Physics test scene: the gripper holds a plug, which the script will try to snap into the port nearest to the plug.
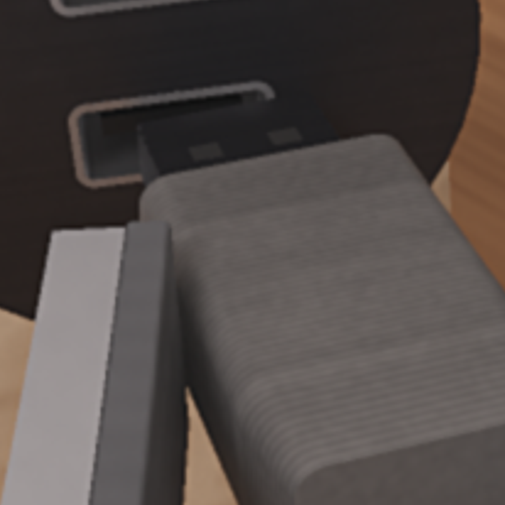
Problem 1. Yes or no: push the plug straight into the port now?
No. Tilt the plug's tail end 9° to the left, pivoting on its tip. Move the plug 0.0033 m to the left. Then guide it straight in.

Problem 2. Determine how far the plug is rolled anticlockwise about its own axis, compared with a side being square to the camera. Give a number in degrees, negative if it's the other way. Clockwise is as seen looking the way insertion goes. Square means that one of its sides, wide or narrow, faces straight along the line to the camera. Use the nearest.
-22
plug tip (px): [225, 135]
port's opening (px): [175, 134]
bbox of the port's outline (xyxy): [75, 87, 272, 181]
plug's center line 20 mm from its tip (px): [311, 286]
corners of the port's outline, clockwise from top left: [75, 113], [265, 87], [272, 155], [85, 181]
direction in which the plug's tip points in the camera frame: [-0.30, -0.40, 0.87]
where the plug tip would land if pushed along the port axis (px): [224, 127]
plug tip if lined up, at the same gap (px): [176, 142]
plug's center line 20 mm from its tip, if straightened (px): [258, 295]
